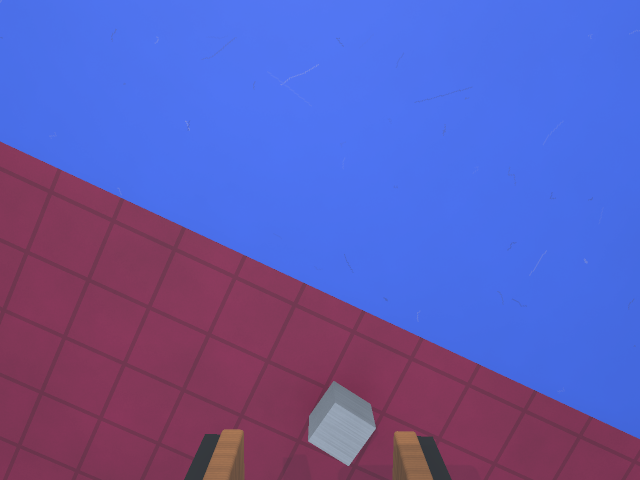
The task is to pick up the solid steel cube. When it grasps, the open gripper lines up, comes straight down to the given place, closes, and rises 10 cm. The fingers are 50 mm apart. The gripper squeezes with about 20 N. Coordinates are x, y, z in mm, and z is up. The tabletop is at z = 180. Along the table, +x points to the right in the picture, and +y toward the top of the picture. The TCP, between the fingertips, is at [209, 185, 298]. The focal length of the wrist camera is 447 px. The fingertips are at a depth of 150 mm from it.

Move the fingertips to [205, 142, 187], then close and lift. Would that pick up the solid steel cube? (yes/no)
no
